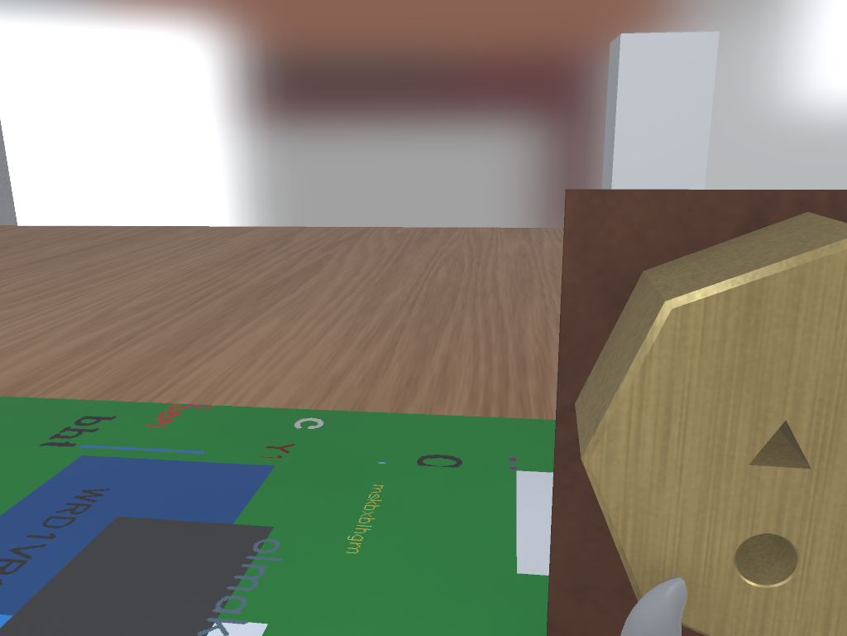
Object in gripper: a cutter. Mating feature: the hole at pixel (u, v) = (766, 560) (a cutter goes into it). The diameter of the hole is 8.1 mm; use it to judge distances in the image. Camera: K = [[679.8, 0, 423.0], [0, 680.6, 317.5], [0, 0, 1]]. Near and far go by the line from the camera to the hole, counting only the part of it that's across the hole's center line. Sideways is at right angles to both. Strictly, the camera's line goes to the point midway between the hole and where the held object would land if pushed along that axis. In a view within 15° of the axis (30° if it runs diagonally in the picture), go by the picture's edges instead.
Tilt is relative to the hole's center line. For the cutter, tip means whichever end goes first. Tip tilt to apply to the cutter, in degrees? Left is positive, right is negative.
+24.4°
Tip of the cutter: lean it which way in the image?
Left
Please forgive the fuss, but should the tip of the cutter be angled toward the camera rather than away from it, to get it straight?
Yes
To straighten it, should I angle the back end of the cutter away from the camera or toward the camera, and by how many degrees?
Away from the camera, 11.8 degrees
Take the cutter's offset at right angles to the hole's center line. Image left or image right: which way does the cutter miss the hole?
Image left
